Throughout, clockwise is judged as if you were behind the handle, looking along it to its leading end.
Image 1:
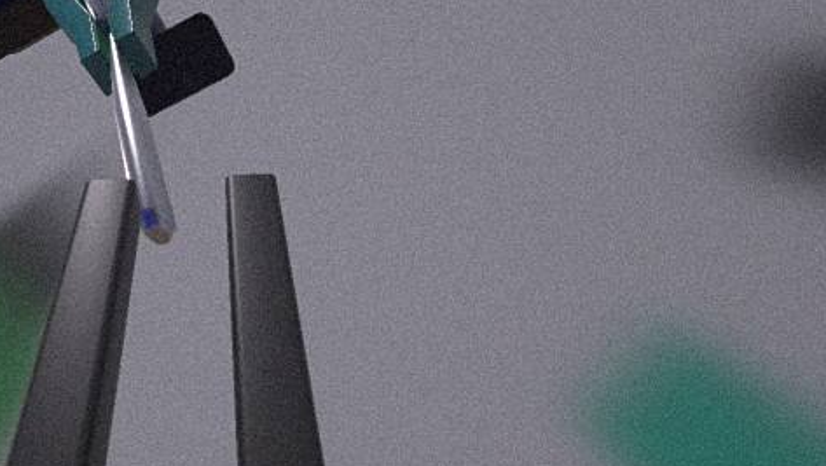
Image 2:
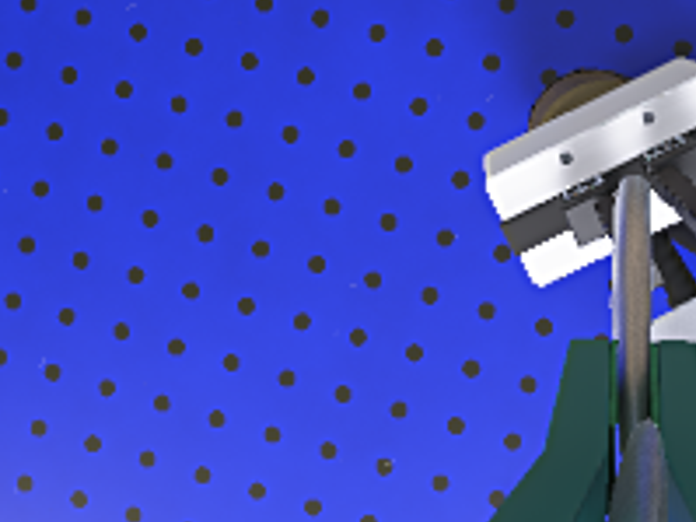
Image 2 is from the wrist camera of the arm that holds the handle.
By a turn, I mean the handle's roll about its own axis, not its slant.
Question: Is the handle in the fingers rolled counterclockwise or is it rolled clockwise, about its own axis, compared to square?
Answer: clockwise
